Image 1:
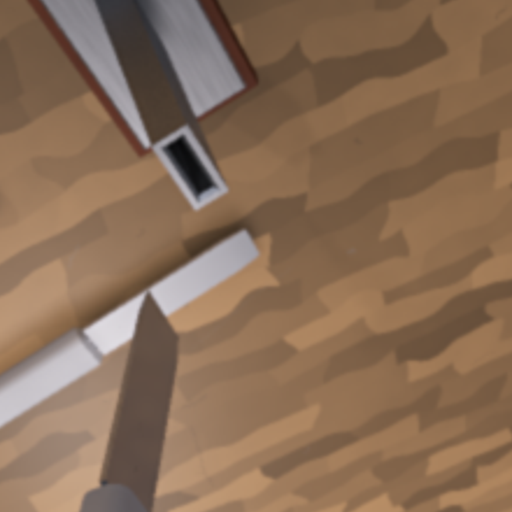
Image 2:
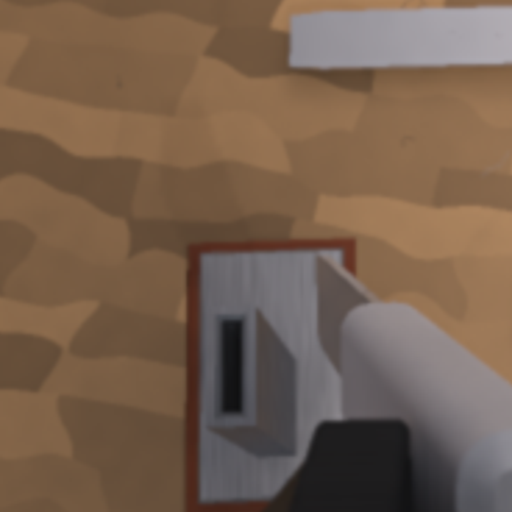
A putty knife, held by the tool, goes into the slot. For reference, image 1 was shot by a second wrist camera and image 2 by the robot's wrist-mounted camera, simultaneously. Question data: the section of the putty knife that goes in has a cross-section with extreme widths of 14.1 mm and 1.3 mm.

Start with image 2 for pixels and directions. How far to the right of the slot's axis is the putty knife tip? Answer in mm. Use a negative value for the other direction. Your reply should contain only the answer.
17.8

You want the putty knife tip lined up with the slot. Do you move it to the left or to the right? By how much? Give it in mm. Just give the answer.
Left, 17.8 mm

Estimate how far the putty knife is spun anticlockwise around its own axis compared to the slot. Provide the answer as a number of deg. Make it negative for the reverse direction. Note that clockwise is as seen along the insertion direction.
0.5

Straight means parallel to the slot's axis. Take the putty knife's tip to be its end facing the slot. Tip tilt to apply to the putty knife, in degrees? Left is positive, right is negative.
-12.7°

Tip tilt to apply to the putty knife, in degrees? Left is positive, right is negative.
-12.7°

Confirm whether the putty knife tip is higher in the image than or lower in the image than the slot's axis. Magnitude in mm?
Higher, 7.1 mm

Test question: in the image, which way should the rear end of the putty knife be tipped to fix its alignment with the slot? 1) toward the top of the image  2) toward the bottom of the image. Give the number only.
1

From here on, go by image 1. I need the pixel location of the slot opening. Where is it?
(191, 169)

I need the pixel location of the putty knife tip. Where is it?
(162, 314)

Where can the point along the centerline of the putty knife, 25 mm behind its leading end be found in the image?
(148, 386)

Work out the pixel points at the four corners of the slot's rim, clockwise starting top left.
(166, 148), (181, 139), (214, 189), (200, 198)

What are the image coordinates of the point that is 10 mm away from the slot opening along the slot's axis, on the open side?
(203, 198)

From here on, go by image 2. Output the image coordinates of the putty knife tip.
(318, 294)

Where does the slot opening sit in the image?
(230, 365)

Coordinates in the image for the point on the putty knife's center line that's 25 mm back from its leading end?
(339, 319)

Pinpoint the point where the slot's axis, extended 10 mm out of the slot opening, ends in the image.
(220, 356)

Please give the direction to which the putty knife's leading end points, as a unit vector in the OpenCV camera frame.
[-0.28, -0.13, 0.95]

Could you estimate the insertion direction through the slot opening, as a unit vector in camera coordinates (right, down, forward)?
[-0.07, 0.22, 0.97]

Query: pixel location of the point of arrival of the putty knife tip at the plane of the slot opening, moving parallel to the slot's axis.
(334, 327)

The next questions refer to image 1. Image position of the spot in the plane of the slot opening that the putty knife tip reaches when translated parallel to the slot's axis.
(133, 229)
